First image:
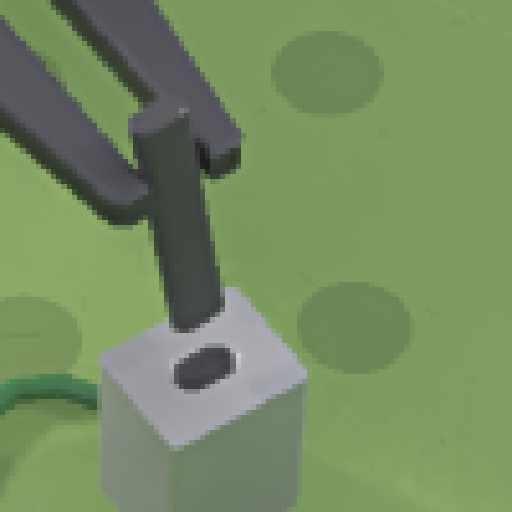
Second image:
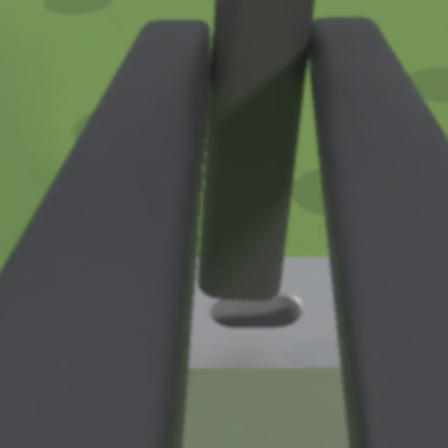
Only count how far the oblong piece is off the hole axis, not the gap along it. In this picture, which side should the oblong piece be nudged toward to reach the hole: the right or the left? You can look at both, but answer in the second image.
It should be nudged toward the right.
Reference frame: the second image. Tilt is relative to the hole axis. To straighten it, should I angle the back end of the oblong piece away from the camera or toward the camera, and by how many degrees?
Away from the camera, 9 degrees
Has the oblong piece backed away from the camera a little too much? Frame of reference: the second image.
No
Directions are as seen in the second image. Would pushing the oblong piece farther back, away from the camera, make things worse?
No
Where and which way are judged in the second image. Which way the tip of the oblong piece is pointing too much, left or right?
It points too much to the left.
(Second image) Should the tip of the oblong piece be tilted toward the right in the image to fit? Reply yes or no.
yes
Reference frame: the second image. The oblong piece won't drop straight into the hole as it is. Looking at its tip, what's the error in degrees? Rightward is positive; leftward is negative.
-5°
